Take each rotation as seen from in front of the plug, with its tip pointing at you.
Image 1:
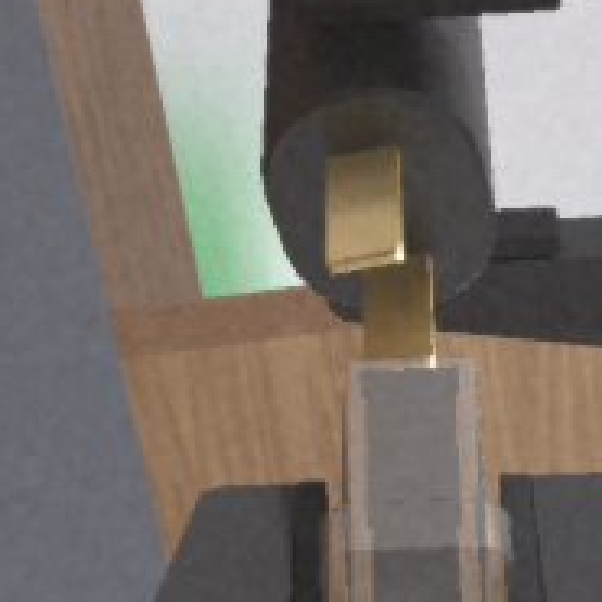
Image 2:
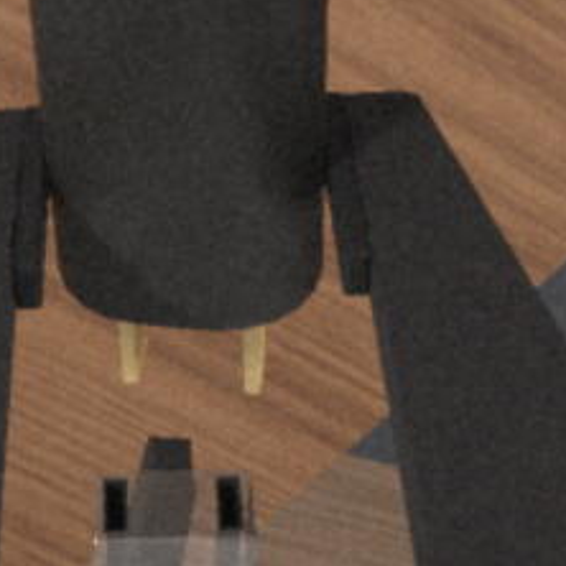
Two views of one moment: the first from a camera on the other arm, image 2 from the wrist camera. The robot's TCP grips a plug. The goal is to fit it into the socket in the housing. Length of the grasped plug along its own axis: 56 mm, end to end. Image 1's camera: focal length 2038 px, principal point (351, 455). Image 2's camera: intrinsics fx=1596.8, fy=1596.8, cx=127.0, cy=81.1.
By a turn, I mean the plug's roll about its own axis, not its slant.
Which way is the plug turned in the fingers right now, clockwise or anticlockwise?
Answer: Anticlockwise
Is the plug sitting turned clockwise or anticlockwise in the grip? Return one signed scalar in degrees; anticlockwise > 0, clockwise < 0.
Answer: +10.1
